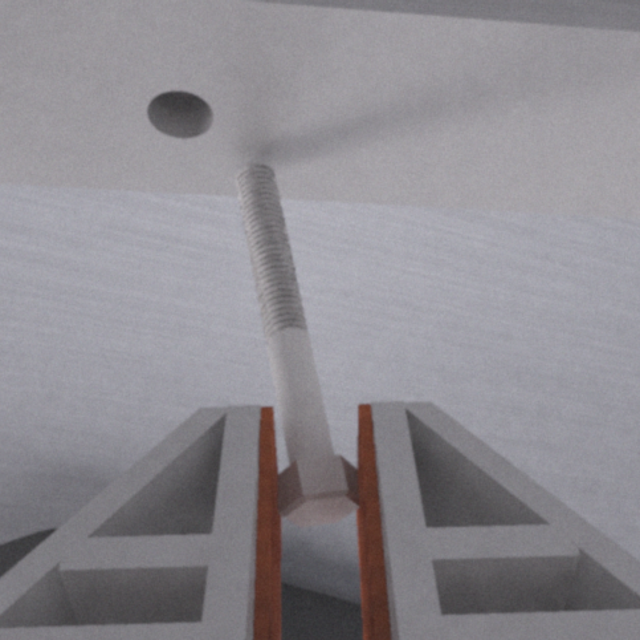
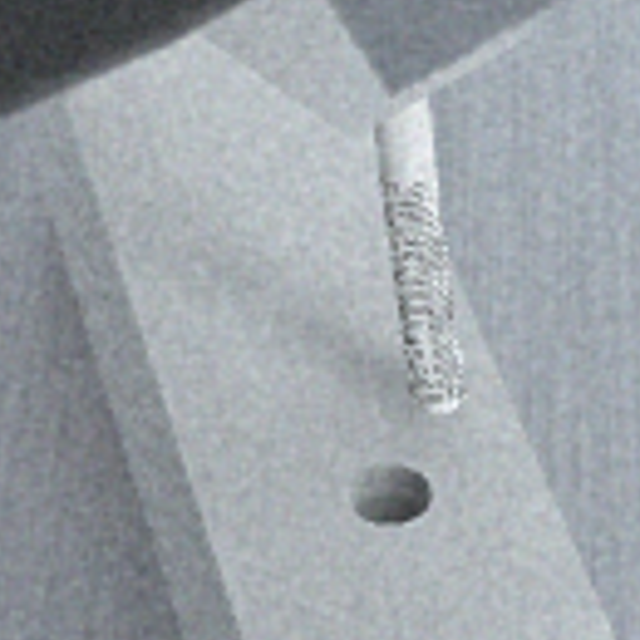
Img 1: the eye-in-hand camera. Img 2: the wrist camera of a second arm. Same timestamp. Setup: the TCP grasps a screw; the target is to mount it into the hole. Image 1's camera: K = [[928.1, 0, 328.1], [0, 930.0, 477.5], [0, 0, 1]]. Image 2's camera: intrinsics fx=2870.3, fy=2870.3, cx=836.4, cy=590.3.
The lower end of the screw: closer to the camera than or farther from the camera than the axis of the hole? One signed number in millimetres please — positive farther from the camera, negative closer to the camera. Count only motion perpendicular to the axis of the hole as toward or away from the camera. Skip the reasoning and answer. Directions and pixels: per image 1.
4.2

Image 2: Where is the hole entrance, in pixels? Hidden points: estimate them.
(389, 494)

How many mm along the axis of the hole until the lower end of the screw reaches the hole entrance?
1.3 mm

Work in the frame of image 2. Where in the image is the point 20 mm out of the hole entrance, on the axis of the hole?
(387, 203)

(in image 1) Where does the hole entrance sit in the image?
(180, 115)

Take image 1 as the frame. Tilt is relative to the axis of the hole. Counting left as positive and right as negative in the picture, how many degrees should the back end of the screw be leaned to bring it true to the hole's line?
8.8°

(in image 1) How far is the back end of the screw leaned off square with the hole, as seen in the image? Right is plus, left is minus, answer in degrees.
8.8°

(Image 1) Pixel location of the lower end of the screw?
(254, 175)

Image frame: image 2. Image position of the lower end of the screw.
(438, 397)

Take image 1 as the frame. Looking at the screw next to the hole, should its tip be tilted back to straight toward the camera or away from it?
Its tip should be tilted back toward the camera.

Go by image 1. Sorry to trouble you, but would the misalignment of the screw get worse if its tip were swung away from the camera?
Yes

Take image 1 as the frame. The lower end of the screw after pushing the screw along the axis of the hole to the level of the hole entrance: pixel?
(254, 161)

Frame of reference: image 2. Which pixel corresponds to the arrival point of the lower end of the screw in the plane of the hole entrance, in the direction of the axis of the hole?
(438, 414)

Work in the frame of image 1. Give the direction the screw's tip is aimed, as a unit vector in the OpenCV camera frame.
[-0.19, -0.90, 0.40]

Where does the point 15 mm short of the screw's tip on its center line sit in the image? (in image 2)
(407, 161)

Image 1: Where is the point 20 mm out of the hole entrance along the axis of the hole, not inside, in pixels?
(170, 376)

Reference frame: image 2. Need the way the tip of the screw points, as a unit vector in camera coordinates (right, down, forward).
[0.02, 0.76, 0.65]

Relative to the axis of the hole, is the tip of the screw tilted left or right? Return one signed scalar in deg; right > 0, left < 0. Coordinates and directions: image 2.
6.4

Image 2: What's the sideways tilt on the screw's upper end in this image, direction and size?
Left, 6.4°

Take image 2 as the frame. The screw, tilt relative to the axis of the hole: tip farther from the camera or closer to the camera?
closer
